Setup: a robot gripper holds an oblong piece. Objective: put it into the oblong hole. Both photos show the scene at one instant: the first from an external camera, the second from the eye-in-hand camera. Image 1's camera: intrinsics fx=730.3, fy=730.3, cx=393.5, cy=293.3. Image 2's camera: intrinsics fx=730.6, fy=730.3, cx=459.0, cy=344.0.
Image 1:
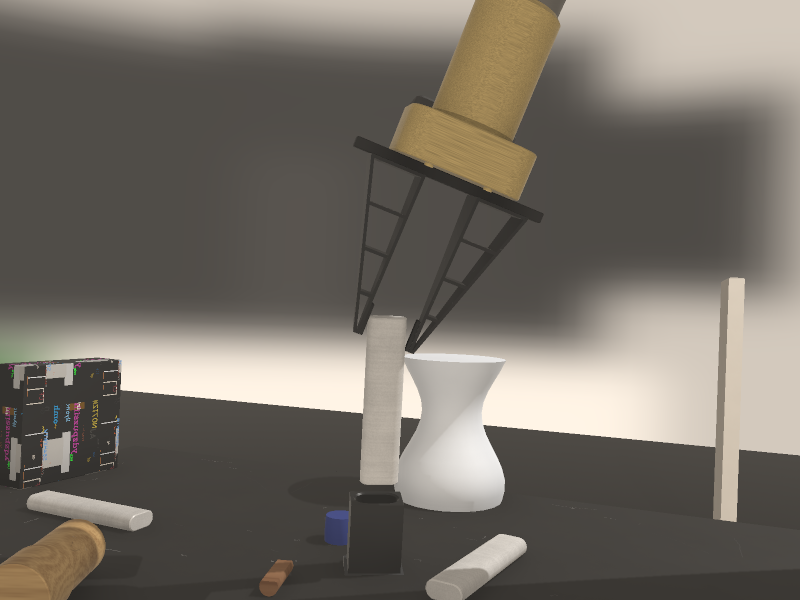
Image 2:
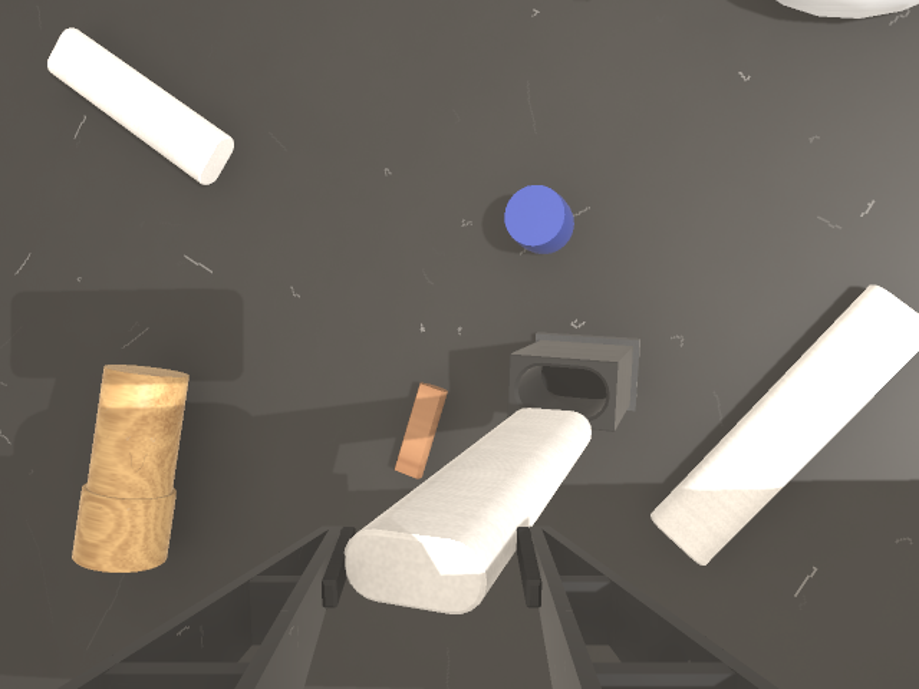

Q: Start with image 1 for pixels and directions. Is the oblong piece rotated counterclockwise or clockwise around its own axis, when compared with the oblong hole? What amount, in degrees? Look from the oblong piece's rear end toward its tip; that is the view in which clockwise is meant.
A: 1° counterclockwise

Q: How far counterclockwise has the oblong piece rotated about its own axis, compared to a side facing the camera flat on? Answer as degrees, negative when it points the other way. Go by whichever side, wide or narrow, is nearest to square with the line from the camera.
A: 7

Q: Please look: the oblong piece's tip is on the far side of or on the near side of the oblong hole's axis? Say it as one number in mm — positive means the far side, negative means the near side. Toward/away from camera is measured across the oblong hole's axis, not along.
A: -7.8

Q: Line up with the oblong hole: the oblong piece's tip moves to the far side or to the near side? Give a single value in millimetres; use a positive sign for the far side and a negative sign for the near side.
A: 7.8
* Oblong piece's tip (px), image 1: (378, 481)
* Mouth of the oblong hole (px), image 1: (376, 497)
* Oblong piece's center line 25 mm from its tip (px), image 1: (380, 440)
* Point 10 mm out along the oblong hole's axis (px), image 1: (377, 481)
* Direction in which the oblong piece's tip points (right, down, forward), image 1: [-0.05, 0.99, 0.12]
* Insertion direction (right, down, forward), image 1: [-0.05, 0.99, 0.12]
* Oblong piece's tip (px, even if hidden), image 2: (550, 429)
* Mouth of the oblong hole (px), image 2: (560, 392)
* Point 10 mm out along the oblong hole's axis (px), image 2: (553, 398)
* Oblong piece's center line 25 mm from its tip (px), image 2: (528, 451)
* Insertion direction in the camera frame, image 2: [0.32, -0.10, 0.94]
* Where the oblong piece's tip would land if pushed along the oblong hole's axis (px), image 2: (559, 419)
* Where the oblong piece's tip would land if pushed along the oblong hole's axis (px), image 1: (377, 503)

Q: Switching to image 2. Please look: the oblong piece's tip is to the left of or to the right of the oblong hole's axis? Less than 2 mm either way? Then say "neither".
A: neither
